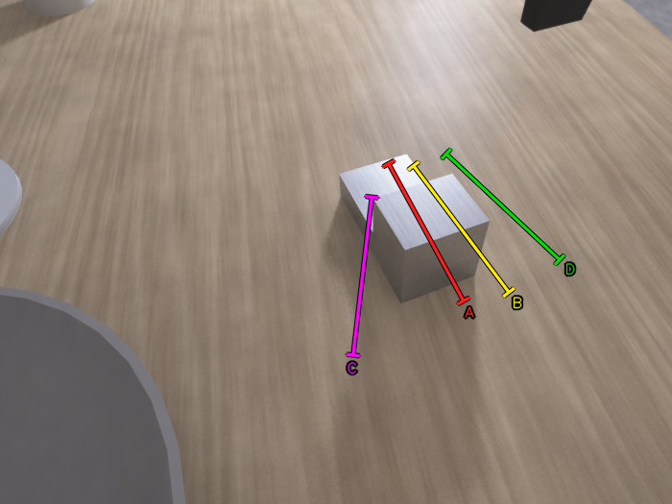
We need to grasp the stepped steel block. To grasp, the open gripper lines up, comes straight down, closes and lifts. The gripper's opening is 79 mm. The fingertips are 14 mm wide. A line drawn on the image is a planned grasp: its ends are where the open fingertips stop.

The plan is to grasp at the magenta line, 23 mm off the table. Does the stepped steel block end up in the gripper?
No
